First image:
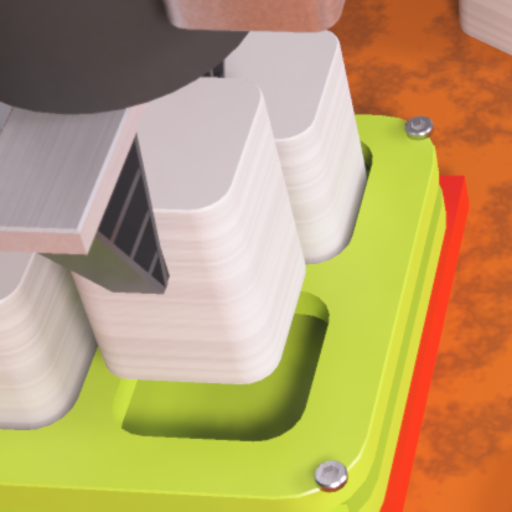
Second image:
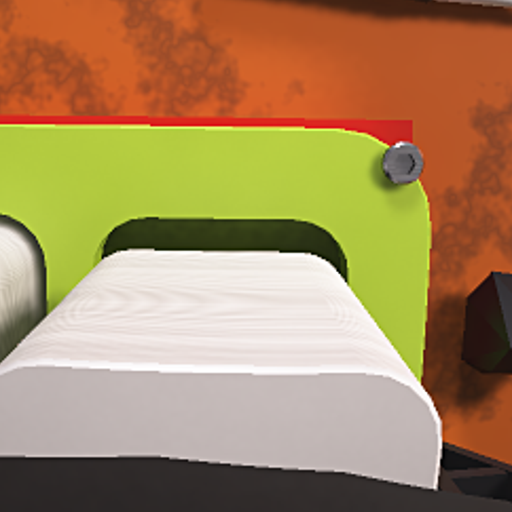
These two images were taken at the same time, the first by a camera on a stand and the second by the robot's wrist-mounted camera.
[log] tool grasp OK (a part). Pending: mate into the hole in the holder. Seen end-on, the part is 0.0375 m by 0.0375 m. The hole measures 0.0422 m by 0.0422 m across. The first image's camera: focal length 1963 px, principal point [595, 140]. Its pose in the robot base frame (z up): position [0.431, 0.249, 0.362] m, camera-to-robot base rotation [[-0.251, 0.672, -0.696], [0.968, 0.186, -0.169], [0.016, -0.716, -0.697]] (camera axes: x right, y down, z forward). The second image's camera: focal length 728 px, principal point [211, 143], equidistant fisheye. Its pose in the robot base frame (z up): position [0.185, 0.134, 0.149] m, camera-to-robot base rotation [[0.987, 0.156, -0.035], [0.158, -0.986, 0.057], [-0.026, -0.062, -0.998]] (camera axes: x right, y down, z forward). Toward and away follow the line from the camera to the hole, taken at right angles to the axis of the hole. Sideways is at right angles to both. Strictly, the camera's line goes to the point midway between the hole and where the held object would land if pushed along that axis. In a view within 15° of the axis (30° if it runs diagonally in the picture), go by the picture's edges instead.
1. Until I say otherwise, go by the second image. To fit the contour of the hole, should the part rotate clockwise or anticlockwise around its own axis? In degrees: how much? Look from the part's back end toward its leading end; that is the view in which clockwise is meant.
0°
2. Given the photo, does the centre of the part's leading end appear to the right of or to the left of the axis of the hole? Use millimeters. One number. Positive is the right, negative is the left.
-0.4
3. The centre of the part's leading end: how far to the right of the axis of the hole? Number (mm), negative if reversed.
-0.4
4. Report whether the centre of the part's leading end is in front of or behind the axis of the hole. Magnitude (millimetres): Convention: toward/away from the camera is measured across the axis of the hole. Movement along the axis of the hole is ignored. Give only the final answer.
behind, 0.5 mm
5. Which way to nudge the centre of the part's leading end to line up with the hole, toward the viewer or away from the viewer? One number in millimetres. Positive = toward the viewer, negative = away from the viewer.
0.5
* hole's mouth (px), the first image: [222, 361]
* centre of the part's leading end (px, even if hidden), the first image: [207, 313]
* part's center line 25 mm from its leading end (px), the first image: [182, 232]
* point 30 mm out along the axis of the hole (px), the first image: [194, 267]
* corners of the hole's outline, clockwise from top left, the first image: [155, 284], [337, 292], [296, 443], [101, 434]
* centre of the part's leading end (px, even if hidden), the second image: [214, 375]
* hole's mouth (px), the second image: [218, 343]
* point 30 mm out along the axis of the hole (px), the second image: [214, 411]
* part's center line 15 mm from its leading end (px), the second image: [211, 414]
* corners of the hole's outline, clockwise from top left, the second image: [92, 215], [350, 219], [337, 455], [96, 450]
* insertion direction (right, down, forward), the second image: [0.03, -0.02, 1.00]
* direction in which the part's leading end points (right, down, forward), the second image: [0.03, -0.02, 1.00]
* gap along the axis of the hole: 15.0 mm
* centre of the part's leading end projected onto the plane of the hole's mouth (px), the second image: [216, 345]
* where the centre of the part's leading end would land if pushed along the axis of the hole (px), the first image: [221, 359]
